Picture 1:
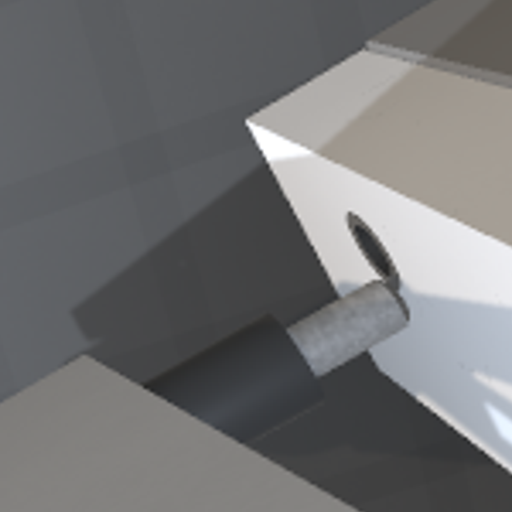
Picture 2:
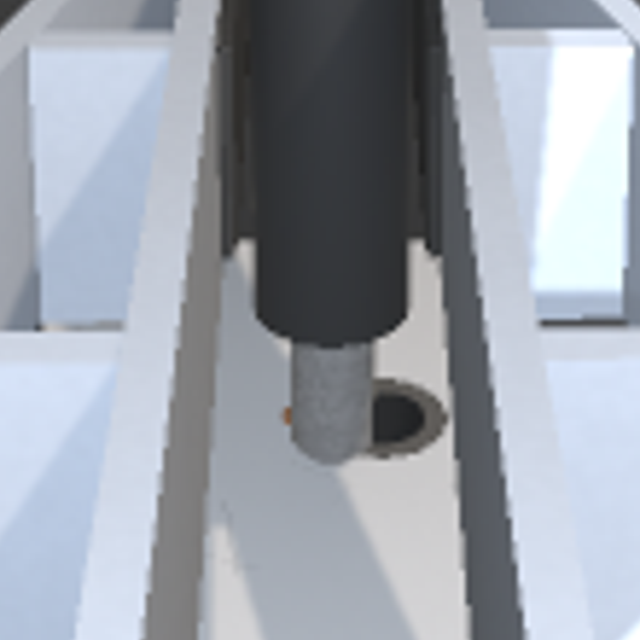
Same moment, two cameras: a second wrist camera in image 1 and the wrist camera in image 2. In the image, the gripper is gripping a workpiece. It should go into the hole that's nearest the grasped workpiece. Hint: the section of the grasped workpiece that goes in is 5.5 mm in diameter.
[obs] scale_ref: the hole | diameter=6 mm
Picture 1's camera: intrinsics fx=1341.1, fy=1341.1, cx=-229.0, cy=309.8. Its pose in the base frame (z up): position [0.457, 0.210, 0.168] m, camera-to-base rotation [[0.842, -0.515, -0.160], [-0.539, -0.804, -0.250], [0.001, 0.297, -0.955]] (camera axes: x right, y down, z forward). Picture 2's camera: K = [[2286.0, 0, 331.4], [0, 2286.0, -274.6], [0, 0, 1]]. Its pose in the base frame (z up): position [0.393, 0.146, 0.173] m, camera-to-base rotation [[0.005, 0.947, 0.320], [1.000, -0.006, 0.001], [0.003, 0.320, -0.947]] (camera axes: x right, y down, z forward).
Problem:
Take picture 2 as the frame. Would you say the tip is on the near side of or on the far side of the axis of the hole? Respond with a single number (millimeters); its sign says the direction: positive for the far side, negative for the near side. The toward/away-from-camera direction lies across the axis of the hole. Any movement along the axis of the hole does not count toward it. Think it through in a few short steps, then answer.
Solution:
Picture 2: tip at [332, 445], hole at [381, 417]
Picture 1: tip at [397, 299], hole at [373, 250]
Let g be the gap along the axis, d the offset away from picture 2's camera, and s the offset to the right in picture 2
s ≈ -3.3 mm
In picture 2 it looks -1.8 mm out along the axis: 0.81 g + 0.58 d + 0.01 s = -1.8
In picture 1 it looks 0.6 mm out along the axis: 0.98 g + 0.2 d - 0.1 s = 0.6
Solving: g = 1.3 mm, d = -4.8 mm
So: -4.8

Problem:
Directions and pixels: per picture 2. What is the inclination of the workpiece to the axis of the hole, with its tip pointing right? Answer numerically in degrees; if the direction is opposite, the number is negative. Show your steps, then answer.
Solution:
Tip at [332, 445]
30 mm back along its center line: [330, 39]
If it were straight, that would be at [330, 39]
The difference has a component of 0.1 px right
At about 15.98 px/mm, that's 0.1 / 15.98 = 0.0 mm
Its rear end leans asin(0.0 / 30) = 0° that way
So: 0
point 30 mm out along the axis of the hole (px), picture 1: [107, 402]
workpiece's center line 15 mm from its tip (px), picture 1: [258, 377]
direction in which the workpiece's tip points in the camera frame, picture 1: [0.84, -0.52, -0.16]
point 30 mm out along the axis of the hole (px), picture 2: [382, 23]
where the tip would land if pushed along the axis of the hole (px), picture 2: [332, 461]
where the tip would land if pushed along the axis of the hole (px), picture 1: [410, 292]
